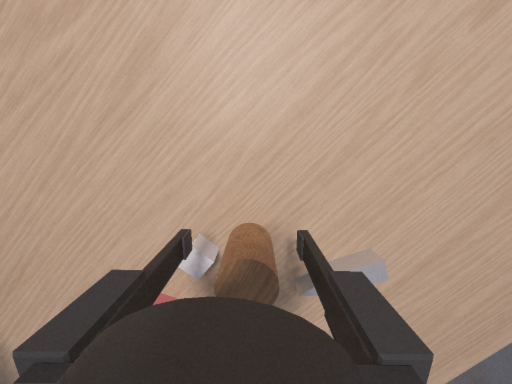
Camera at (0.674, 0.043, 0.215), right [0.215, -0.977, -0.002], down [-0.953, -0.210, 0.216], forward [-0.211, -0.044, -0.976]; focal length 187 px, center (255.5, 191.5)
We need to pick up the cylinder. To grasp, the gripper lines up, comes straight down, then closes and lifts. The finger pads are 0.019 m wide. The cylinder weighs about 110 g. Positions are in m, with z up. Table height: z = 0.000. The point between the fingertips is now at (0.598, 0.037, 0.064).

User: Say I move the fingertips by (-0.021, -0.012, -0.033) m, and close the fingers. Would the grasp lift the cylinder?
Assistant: Yes.
